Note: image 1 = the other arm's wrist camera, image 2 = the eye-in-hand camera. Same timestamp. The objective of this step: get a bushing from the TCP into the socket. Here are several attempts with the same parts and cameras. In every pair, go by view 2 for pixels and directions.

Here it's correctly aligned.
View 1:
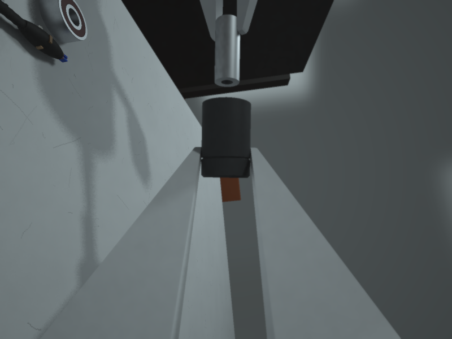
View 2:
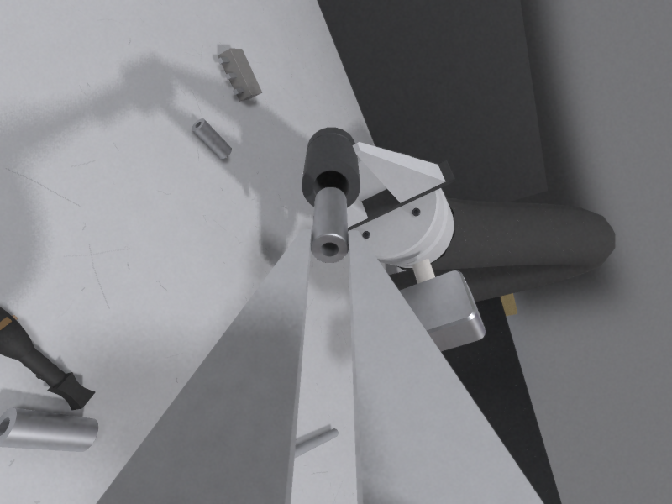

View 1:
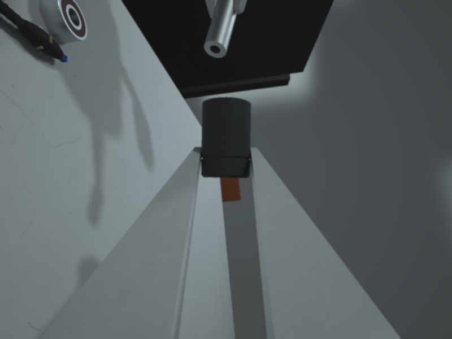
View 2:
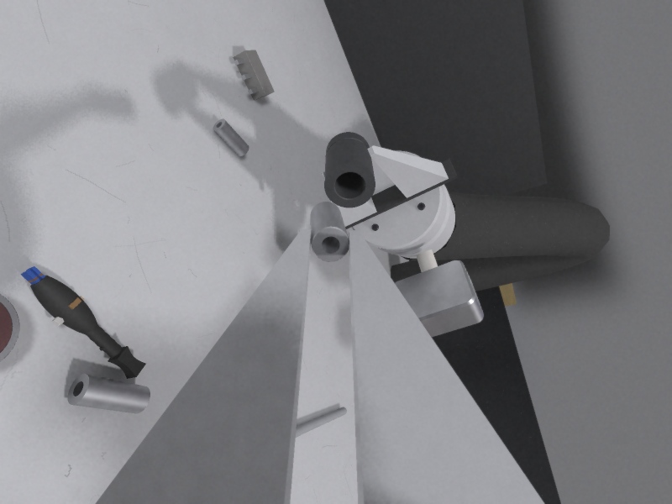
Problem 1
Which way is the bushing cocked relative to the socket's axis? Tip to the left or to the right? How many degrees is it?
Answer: Left, 5°
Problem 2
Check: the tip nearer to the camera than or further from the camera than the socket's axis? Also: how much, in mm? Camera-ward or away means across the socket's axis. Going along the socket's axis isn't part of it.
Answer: Nearer, 5 mm
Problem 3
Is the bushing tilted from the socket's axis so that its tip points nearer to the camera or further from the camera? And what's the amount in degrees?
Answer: Further, 17°
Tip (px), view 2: (325, 216)
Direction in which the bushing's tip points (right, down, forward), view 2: [-0.08, -0.41, 0.91]
